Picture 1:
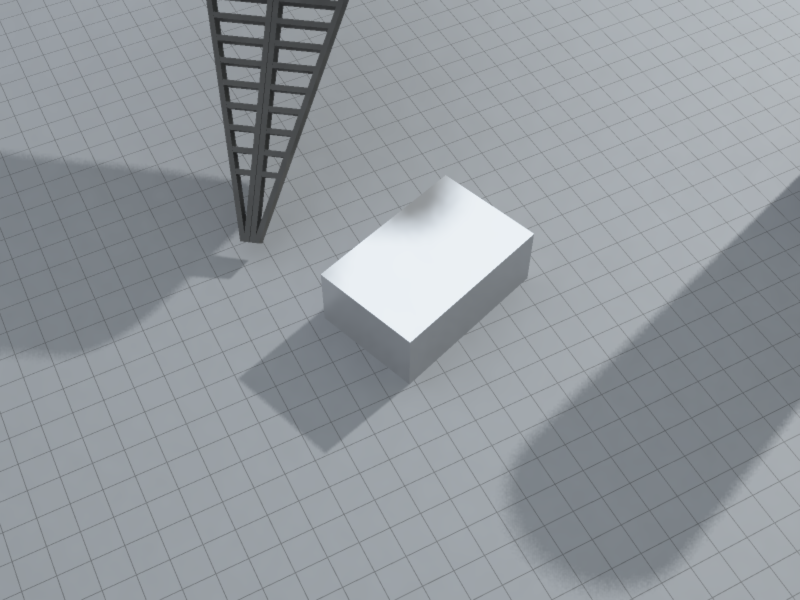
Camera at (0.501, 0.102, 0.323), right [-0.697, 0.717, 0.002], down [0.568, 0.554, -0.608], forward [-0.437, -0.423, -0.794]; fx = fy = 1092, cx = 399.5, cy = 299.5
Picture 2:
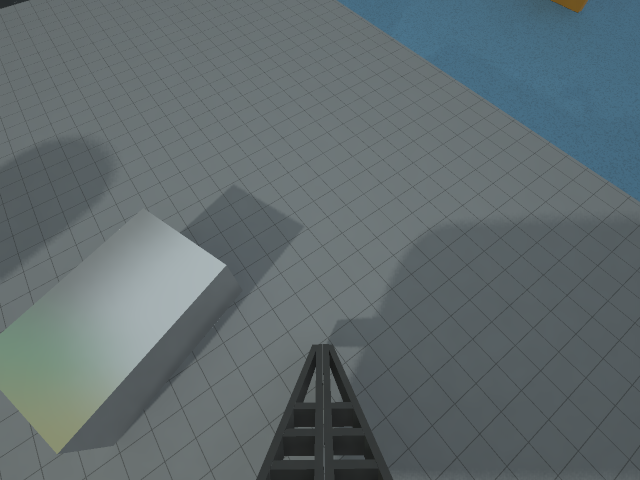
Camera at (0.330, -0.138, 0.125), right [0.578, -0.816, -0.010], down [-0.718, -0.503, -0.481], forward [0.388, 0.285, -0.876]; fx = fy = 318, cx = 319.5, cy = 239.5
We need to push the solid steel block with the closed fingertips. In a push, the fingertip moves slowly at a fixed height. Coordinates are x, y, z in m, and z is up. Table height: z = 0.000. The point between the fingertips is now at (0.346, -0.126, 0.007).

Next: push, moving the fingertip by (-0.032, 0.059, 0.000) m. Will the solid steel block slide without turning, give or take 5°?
Yes.
